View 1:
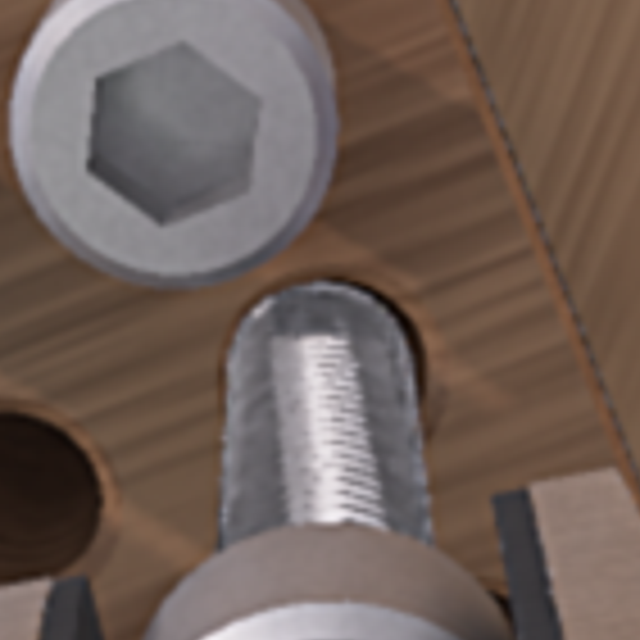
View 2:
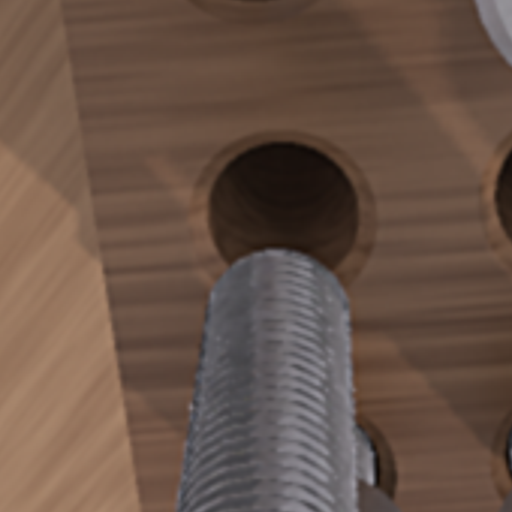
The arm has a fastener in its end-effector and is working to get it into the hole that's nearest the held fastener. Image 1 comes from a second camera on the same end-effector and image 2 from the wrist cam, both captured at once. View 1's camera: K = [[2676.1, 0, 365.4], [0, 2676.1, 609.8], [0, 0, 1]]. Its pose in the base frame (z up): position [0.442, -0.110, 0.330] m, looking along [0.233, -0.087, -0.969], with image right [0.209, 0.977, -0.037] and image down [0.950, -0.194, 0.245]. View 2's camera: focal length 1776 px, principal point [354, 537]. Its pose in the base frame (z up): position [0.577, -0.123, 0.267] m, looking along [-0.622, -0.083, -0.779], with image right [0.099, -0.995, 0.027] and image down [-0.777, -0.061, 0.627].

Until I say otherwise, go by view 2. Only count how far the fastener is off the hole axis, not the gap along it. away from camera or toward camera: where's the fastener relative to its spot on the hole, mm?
away from camera, 6 mm
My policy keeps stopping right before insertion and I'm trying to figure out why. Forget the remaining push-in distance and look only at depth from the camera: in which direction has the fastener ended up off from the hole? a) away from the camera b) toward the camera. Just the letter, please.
a
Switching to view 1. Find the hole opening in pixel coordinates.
[334, 377]
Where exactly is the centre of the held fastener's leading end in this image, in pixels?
[320, 367]
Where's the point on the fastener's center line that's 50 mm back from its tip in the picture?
[326, 588]
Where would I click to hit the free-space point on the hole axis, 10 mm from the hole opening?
[335, 412]
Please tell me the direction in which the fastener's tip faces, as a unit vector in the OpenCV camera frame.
[-0.02, -0.39, 0.92]
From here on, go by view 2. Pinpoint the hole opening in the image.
[283, 222]
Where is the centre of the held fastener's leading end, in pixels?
[278, 315]
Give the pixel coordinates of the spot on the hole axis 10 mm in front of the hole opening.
[281, 253]
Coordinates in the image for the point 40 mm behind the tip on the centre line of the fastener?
[267, 488]
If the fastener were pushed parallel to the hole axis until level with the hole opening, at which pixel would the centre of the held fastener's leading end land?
[280, 268]
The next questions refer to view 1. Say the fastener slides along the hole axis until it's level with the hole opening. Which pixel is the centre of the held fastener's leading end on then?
[318, 320]
